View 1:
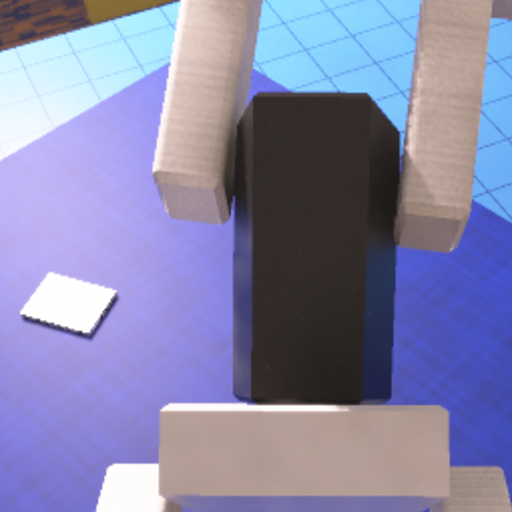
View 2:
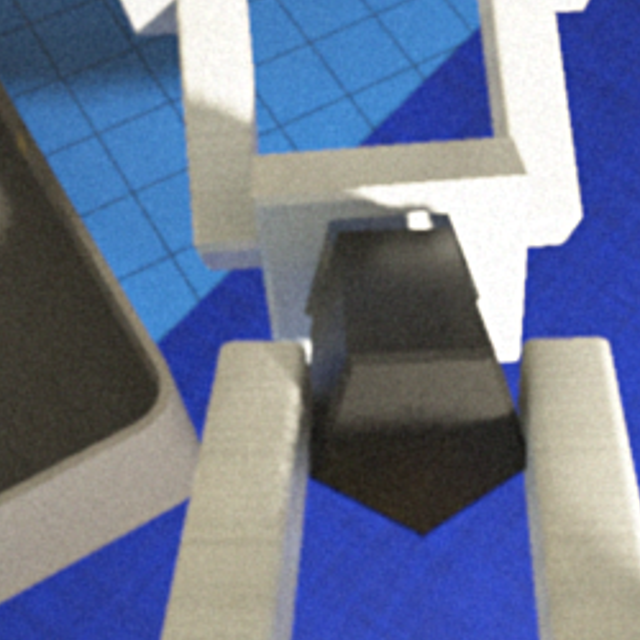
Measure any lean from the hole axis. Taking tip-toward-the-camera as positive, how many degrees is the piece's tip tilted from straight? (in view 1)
-14.5 degrees

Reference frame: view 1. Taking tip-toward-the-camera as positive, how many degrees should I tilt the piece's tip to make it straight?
14.5 degrees

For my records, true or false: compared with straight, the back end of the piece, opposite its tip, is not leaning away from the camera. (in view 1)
True
